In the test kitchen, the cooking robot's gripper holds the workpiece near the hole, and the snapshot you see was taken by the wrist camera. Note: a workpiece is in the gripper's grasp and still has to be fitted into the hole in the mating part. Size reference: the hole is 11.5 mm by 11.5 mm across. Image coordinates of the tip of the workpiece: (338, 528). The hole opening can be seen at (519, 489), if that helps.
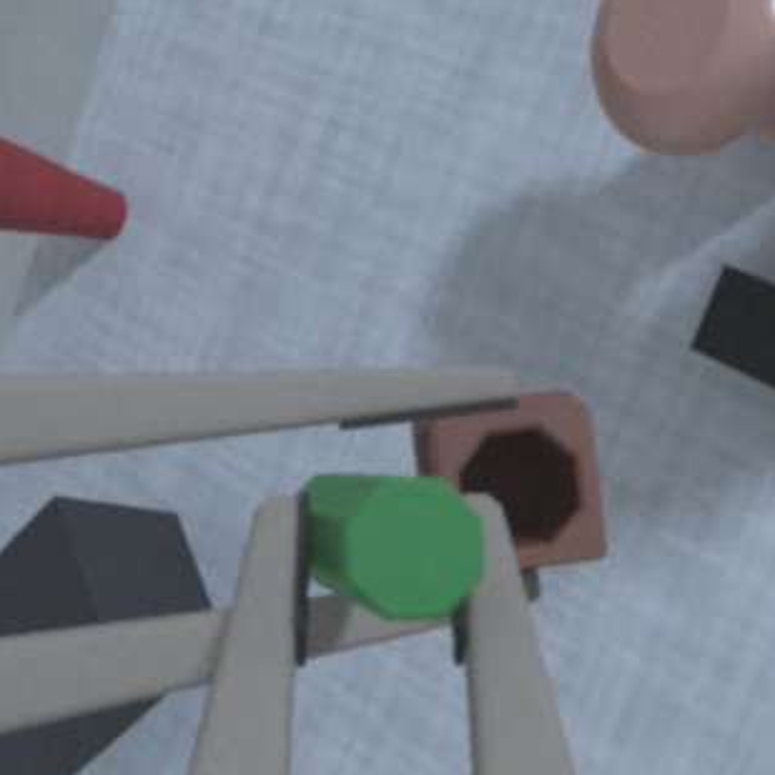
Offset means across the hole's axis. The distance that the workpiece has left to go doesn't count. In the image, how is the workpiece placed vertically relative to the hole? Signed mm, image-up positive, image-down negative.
-3.6 mm
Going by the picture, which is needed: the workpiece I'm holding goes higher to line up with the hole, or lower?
higher
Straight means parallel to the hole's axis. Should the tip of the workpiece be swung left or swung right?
It should be swung right.
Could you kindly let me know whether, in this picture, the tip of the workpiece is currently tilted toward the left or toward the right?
The tip is tilted toward the left.
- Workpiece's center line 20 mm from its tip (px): (365, 535)
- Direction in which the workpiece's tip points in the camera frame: [-0.15, -0.02, 0.99]
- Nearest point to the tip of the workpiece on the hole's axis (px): (521, 490)
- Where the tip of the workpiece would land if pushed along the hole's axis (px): (338, 526)
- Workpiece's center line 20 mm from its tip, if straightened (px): (333, 540)
